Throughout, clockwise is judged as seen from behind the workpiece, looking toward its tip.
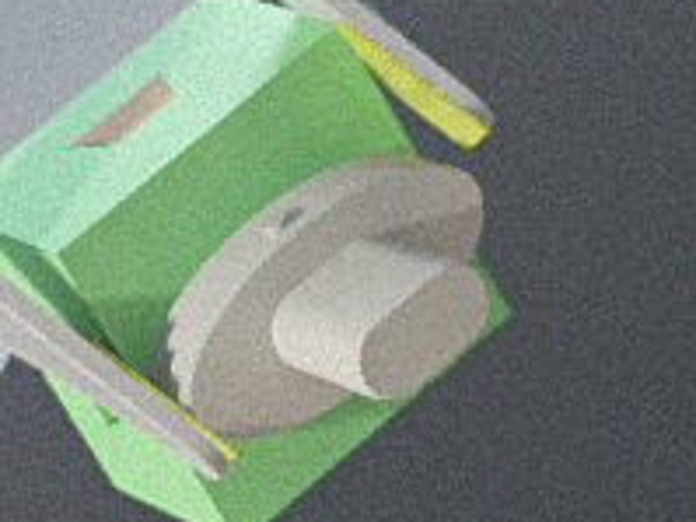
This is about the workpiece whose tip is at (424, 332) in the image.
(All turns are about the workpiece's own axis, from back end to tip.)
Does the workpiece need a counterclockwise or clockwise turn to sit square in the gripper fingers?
clockwise
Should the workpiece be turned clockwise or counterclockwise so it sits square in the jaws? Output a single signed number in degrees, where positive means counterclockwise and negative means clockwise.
-14
